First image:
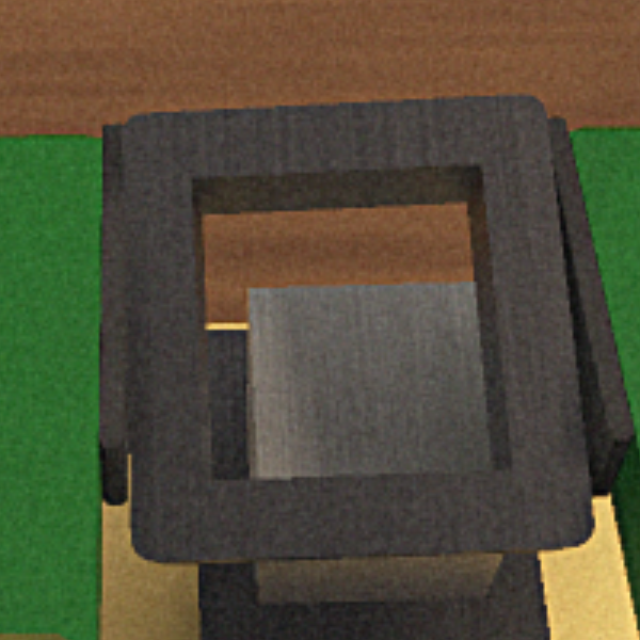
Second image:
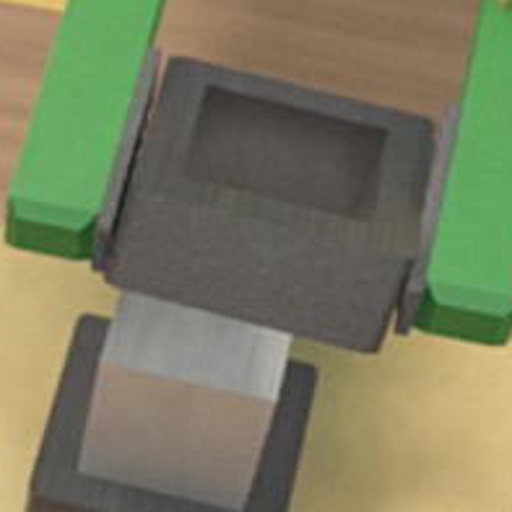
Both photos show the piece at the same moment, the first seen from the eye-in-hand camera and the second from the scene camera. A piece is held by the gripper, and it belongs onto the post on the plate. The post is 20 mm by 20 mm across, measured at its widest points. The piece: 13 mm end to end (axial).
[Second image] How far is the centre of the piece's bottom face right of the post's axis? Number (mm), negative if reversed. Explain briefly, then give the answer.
Lower end at (254, 248), post at (204, 317)
Gap along the axis ≈ 12.7 mm
Pushed straight on, it lands at (234, 322)
Its miss has a component of 30.5 px right
Scale that way ≈ 8.88 px/mm
Offset = 30.5 / 8.88 = 3.4 mm
So: 3.4

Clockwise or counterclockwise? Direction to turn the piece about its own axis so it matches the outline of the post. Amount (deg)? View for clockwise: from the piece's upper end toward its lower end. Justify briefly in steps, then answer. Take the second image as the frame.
Across its lower end, its midline runs from (121, 213) to (390, 284)
Matched to the post, that would run from (121, 213) to (390, 284)
So it's rolled about 0°
So: 0°

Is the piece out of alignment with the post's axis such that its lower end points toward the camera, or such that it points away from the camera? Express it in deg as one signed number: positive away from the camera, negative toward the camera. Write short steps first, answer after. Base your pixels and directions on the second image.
Lower end at (254, 248)
10 mm back along its center line: (279, 174)
If it were straight, that would be at (271, 187)
The difference has a component of 16.6 px away from the camera
At about 6.59 px/mm, that's 16.6 / 6.59 = 2.5 mm
Its upper end leans asin(2.5 / 10) = 14° that way, so its lower end points toward the camera
So: -14

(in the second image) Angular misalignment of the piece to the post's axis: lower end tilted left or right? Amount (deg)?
left, 3°
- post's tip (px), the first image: (377, 399)
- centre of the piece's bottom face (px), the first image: (343, 343)
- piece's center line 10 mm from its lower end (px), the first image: (345, 324)
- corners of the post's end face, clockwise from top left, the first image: (248, 288), (484, 281), (517, 521), (260, 528)
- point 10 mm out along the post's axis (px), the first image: (386, 352)
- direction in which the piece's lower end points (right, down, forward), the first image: [0.08, 0.38, 0.92]
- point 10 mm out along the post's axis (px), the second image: (219, 259)
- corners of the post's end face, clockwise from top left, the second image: (135, 237), (305, 274), (276, 401), (100, 360)
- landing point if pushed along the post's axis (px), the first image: (335, 404)
